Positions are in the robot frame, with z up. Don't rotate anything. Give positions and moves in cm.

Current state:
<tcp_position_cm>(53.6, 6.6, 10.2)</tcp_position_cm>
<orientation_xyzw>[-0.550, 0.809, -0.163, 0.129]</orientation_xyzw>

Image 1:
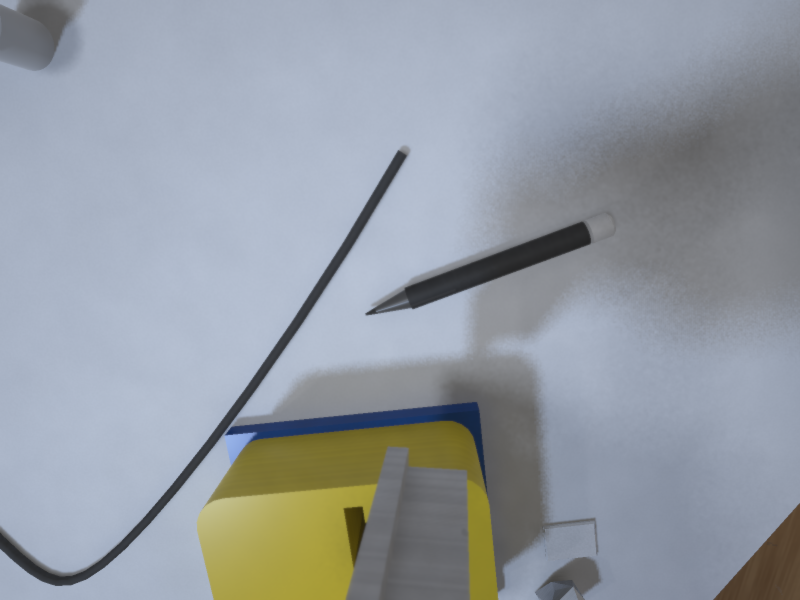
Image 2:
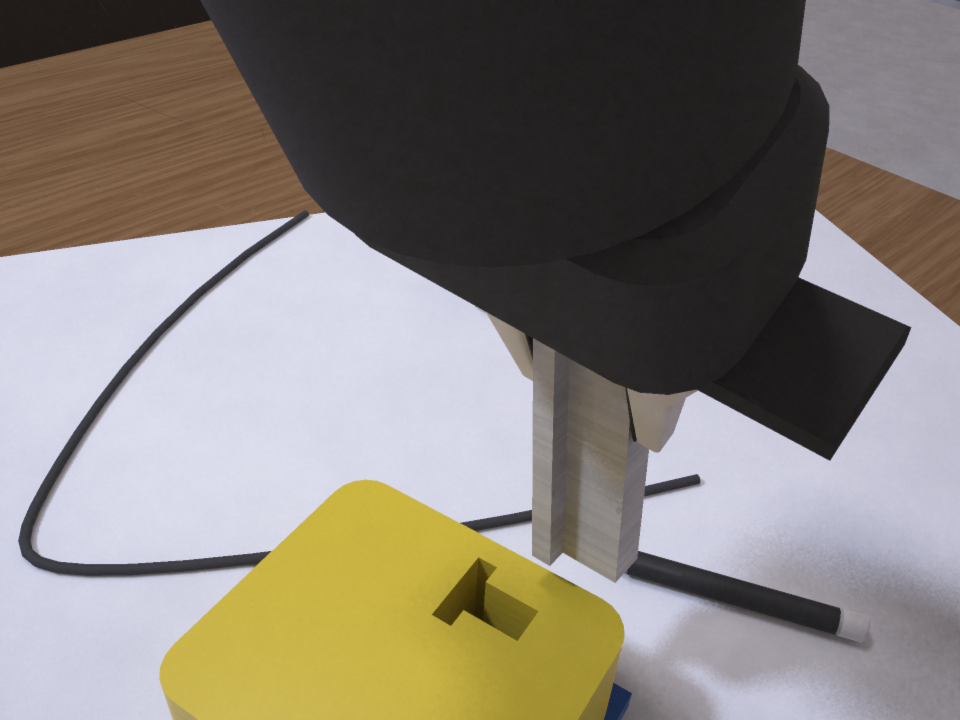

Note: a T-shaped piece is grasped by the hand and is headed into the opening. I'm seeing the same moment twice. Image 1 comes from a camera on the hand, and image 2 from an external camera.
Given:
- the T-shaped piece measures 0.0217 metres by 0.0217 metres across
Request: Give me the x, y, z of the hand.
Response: (53.6, 6.6, 10.2)
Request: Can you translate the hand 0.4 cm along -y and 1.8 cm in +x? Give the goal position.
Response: (55.4, 6.2, 10.2)
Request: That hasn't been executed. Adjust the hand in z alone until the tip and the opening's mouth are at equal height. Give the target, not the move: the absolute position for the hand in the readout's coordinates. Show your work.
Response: Now at (53.6, 6.6, 10.2)
Move by (0.0, 0.0, -1.0)
x: 53.6 + 0.0 = 53.6
y: 6.6 + 0.0 = 6.6
z: 10.2 - 1.0 = 9.2
=> (53.6, 6.6, 9.2)
